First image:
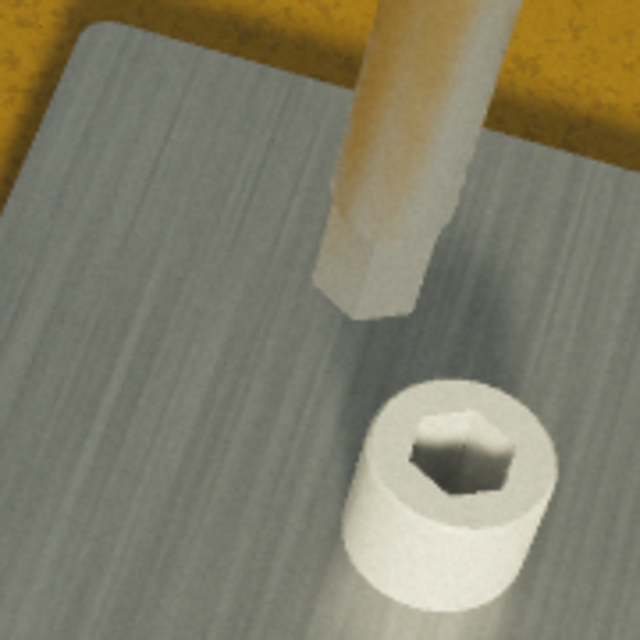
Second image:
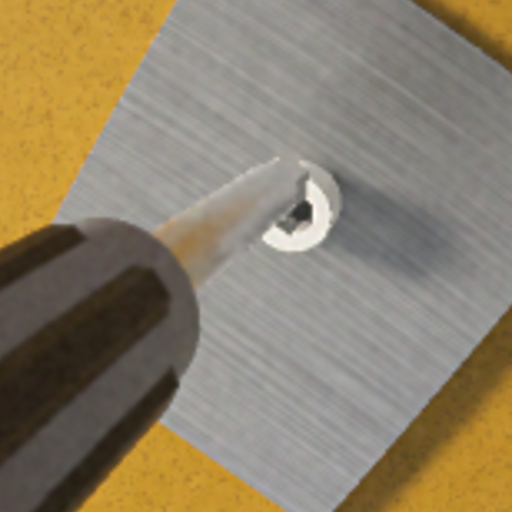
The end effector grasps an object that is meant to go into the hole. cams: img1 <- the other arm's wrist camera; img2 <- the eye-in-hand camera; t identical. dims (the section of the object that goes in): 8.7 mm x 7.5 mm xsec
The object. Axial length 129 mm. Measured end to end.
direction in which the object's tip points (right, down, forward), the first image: [-0.04, 0.46, 0.89]
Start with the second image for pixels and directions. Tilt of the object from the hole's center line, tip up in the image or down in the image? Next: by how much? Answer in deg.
down, 1°
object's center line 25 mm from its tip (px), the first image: [435, 49]
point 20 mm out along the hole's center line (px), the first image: [520, 293]
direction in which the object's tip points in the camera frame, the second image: [0.35, -0.46, 0.82]
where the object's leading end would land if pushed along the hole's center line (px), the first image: [321, 445]
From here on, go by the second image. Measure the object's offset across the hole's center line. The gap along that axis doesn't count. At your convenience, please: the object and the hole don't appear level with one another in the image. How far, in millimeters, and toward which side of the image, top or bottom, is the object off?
Toward the top, 11.0 mm
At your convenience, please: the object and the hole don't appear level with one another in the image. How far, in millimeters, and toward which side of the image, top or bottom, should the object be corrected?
Toward the bottom, 11.0 mm
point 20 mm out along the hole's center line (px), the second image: [268, 242]
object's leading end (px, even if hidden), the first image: [368, 278]
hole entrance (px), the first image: [462, 453]
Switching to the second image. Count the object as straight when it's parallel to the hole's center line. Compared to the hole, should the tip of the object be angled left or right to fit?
Left.
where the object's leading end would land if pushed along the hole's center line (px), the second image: [307, 156]
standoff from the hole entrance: 20.7 mm
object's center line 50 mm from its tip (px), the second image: [177, 260]
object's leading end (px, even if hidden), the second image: [286, 180]
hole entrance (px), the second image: [291, 213]
